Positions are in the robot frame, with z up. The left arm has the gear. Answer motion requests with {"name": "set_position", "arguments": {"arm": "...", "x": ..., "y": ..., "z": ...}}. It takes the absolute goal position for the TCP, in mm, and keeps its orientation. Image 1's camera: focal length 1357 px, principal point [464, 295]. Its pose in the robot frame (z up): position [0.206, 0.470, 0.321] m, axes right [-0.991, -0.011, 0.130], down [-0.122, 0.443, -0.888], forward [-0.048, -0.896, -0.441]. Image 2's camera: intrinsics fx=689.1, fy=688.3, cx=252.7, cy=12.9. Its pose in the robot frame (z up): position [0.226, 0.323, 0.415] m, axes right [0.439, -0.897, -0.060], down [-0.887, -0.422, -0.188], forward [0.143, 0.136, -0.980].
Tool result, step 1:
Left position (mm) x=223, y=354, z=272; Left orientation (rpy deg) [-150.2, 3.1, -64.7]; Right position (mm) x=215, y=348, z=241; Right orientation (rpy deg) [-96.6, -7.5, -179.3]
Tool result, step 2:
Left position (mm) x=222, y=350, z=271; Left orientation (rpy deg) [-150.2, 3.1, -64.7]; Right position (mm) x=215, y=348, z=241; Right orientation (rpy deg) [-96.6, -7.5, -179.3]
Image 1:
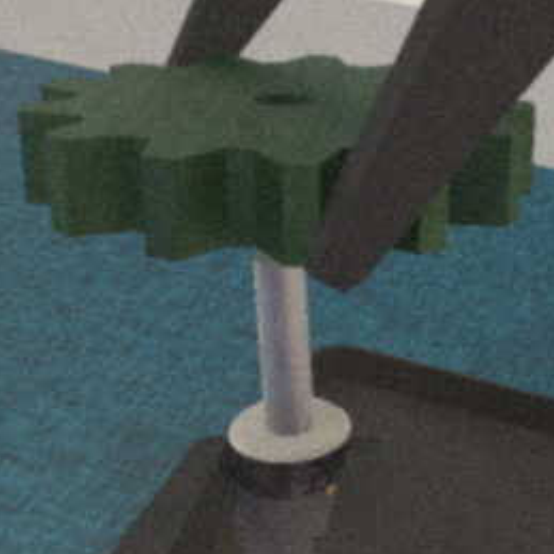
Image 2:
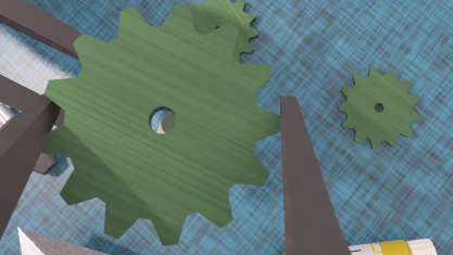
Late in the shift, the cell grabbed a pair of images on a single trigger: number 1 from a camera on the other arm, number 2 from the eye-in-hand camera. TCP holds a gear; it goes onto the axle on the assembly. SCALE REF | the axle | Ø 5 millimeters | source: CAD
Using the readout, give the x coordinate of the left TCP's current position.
222

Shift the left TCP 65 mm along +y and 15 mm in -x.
{"name": "set_position", "arguments": {"arm": "left", "x": 207, "y": 415, "z": 271}}
